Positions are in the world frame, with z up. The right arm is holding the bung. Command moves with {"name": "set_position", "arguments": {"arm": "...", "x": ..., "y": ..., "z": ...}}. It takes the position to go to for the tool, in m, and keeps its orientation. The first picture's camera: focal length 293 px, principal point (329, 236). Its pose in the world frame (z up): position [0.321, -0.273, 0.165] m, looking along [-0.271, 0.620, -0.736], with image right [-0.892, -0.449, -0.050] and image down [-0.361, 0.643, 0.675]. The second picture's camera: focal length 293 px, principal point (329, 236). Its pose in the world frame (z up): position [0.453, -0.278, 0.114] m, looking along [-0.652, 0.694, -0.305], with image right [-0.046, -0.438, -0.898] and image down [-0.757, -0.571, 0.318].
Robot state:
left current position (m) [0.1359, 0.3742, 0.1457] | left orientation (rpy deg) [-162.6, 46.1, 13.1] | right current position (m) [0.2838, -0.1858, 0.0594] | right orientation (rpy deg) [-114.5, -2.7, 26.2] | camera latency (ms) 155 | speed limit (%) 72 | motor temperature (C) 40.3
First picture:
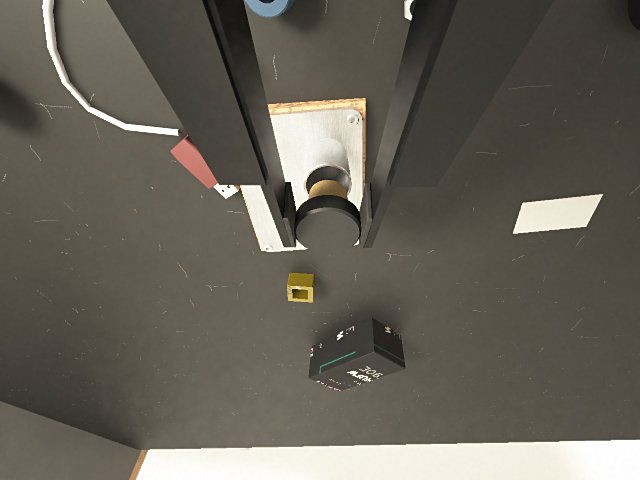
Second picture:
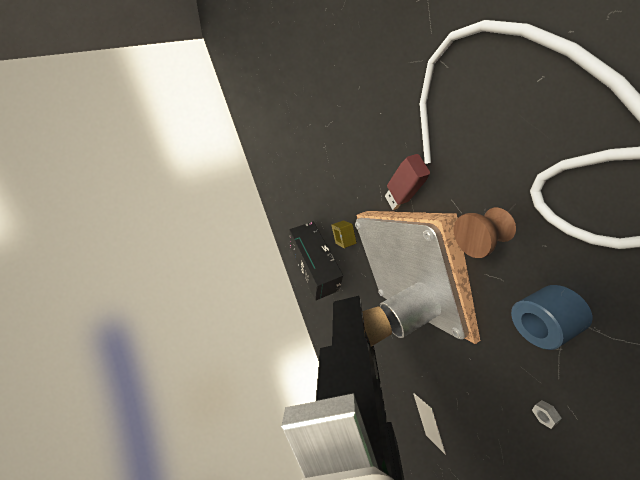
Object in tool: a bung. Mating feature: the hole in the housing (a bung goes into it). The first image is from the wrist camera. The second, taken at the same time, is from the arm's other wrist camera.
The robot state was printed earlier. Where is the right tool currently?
[0.2838, -0.1858, 0.0594]
